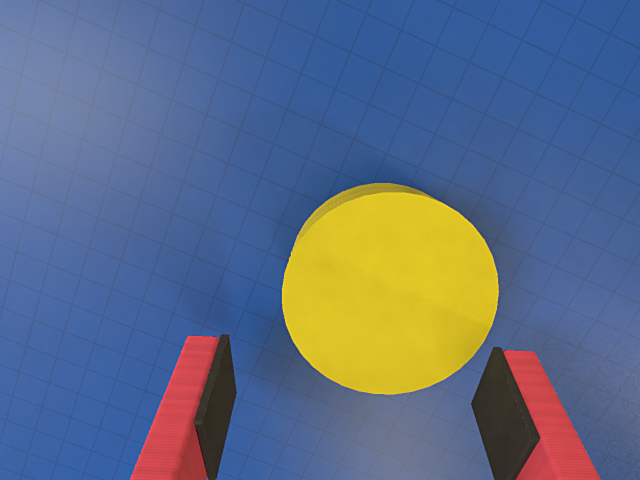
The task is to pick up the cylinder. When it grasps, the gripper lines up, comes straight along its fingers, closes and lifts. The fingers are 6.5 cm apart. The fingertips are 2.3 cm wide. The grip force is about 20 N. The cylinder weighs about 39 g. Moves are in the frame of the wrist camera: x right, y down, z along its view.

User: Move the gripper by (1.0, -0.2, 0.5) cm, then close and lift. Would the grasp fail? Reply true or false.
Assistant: false

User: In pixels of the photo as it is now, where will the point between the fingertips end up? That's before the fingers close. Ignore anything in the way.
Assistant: (392, 357)

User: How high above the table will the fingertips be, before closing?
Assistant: 1.2 cm
